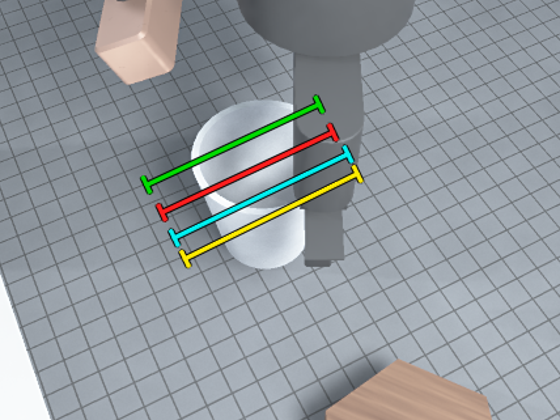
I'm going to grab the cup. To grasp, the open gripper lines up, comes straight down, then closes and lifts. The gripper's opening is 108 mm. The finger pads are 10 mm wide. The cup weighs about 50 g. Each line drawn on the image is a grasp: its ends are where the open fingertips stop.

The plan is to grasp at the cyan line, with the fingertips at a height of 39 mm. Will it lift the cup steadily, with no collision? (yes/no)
yes
